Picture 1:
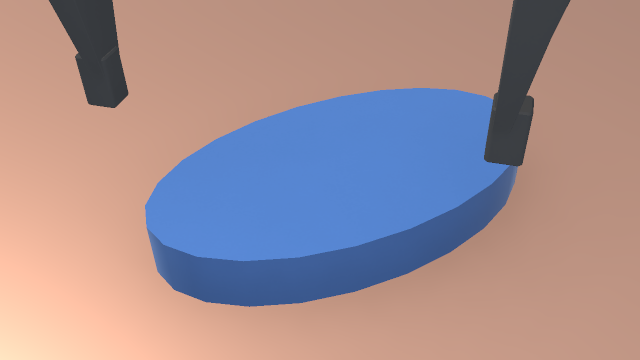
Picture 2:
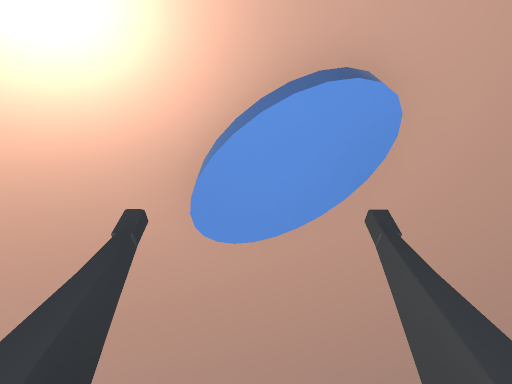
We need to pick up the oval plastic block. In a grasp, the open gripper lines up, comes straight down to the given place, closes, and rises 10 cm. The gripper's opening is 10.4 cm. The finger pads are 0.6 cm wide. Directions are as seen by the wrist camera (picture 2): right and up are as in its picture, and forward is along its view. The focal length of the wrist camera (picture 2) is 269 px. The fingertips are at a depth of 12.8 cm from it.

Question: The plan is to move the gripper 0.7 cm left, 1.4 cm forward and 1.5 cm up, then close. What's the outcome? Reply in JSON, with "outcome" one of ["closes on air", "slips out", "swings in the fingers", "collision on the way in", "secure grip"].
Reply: {"outcome": "collision on the way in"}

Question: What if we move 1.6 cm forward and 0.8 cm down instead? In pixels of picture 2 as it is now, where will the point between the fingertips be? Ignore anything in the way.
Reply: (256, 228)

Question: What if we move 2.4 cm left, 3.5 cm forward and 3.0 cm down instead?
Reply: (216, 260)

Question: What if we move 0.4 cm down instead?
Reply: (256, 224)
